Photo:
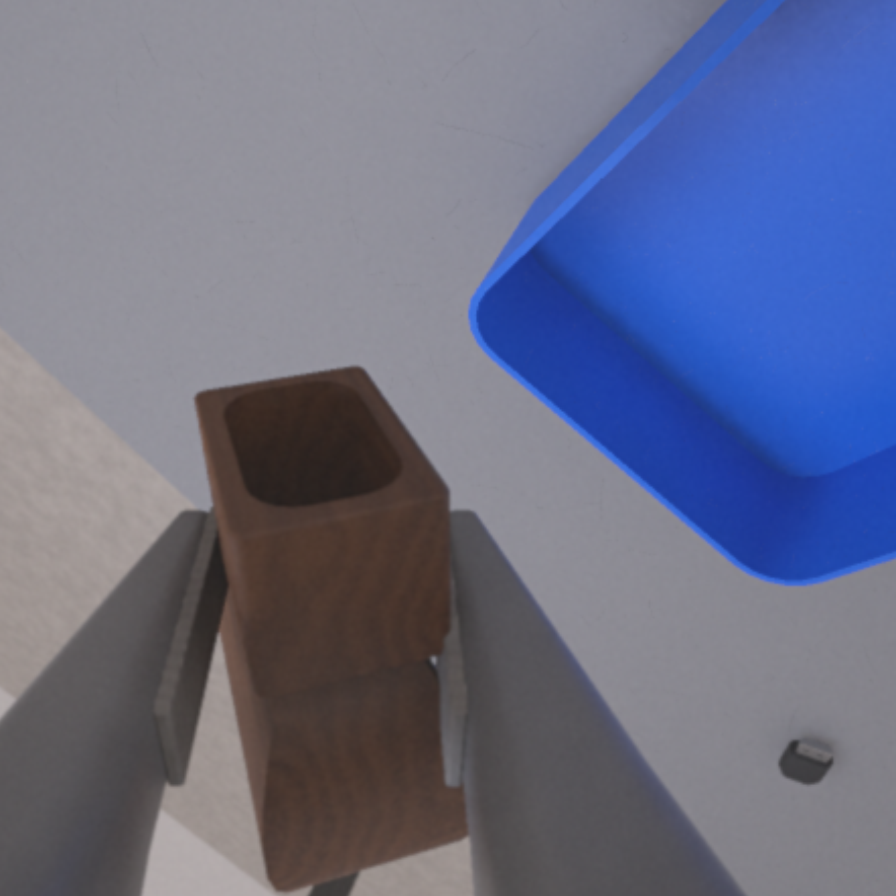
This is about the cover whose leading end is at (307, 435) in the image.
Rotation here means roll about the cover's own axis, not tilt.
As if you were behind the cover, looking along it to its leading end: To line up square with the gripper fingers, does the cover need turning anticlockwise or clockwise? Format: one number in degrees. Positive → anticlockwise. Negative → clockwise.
16
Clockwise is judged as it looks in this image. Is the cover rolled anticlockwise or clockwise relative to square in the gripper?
Anticlockwise
